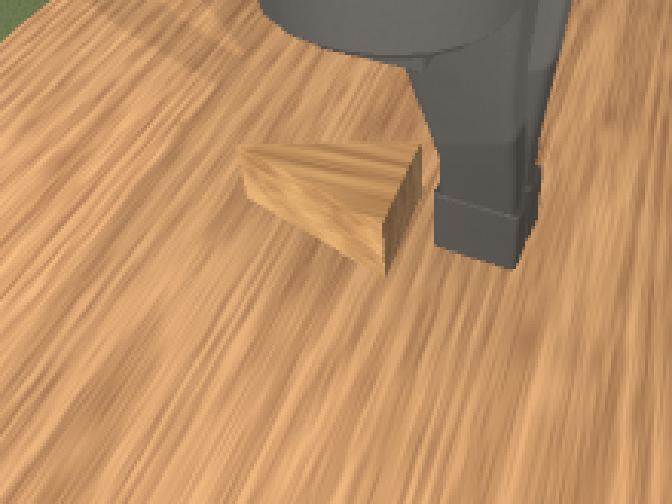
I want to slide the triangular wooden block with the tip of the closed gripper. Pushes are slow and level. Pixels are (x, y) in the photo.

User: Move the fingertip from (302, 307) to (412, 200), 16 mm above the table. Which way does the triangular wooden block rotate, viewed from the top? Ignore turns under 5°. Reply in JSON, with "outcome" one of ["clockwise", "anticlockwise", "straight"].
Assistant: {"outcome": "anticlockwise"}
